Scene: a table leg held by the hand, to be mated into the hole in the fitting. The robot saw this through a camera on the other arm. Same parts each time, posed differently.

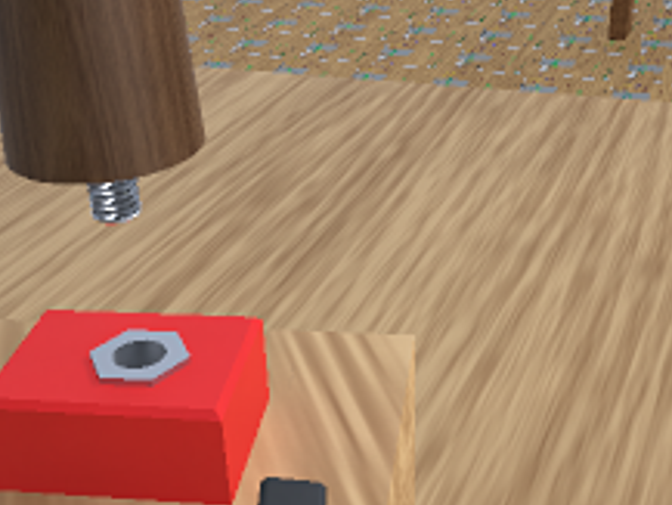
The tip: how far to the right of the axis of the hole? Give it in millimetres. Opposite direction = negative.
0.1
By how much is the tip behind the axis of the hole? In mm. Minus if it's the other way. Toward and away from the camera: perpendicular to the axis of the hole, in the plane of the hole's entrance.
0.1
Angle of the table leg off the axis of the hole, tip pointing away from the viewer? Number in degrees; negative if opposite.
0
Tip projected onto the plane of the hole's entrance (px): (139, 353)
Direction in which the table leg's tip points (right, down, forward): [0.06, 0.85, 0.53]

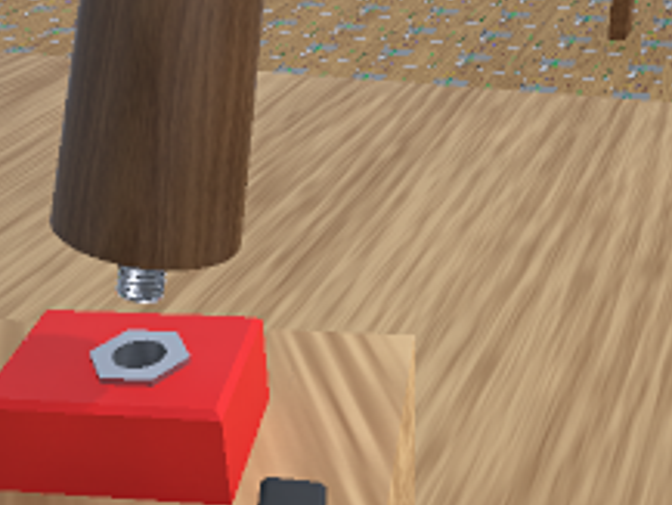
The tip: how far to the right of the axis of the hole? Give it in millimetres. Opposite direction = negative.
1.6
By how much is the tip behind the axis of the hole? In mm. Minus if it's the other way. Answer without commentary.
-0.5
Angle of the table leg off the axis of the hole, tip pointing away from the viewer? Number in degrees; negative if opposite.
-1
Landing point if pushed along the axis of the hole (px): (149, 354)
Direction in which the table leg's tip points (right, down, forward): [-0.17, 0.87, 0.47]

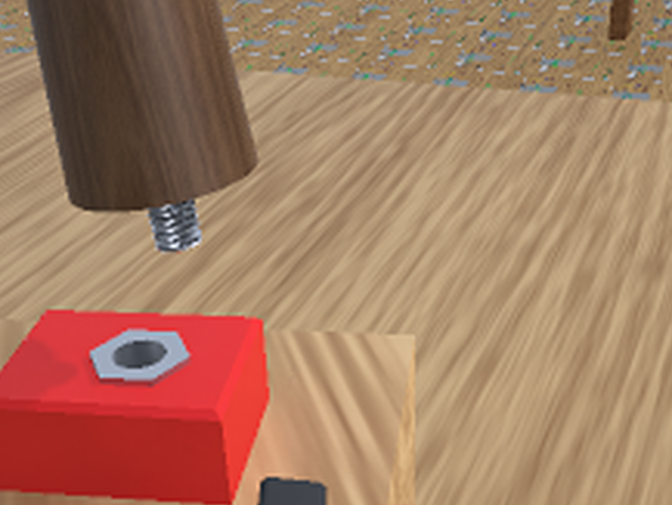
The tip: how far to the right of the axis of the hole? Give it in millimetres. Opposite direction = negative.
9.2
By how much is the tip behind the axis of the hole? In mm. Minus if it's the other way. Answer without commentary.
0.0
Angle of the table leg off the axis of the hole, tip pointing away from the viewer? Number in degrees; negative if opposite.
-6
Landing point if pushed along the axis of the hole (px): (192, 346)
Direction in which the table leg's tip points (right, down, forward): [0.17, 0.88, 0.45]
